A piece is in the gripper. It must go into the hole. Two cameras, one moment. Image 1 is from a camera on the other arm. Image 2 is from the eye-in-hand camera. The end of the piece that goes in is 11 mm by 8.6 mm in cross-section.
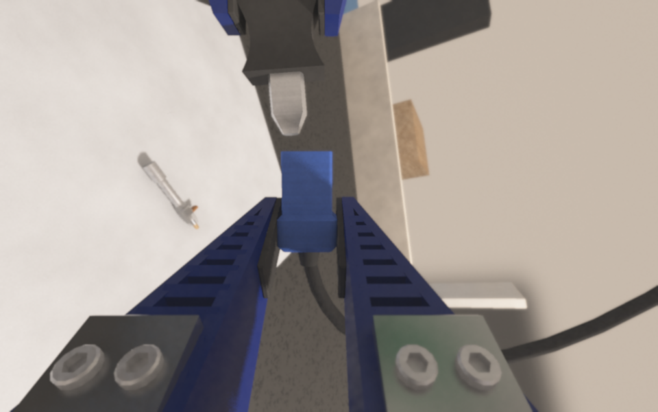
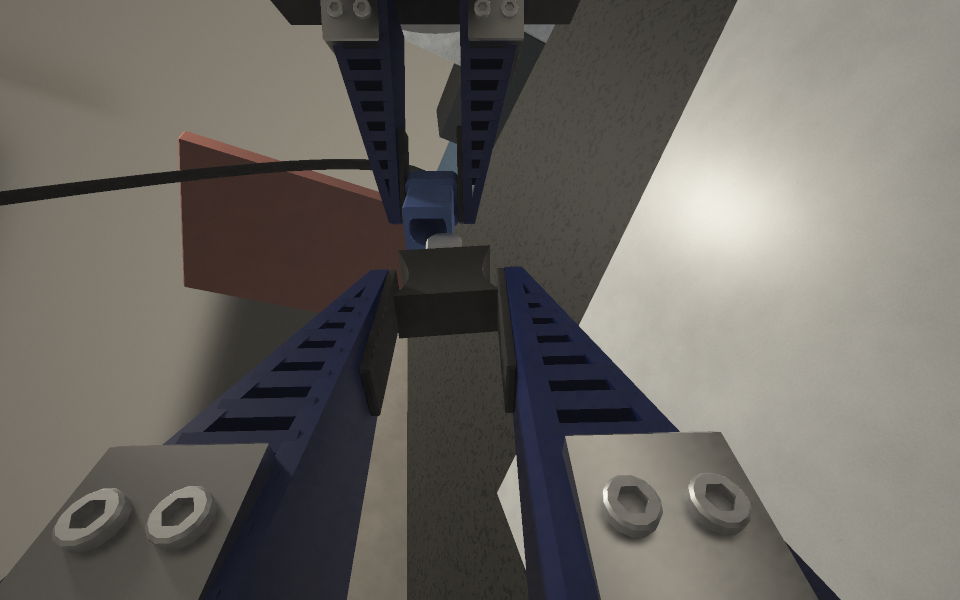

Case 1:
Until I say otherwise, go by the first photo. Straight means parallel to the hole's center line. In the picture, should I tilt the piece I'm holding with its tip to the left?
Yes

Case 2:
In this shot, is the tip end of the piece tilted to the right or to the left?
It's tilted to the right.

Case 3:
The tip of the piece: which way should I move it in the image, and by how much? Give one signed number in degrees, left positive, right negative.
4.3°

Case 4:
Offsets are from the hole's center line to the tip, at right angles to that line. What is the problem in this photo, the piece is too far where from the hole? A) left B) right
A

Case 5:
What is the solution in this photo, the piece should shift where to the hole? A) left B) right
B

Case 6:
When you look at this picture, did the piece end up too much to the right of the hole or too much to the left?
left
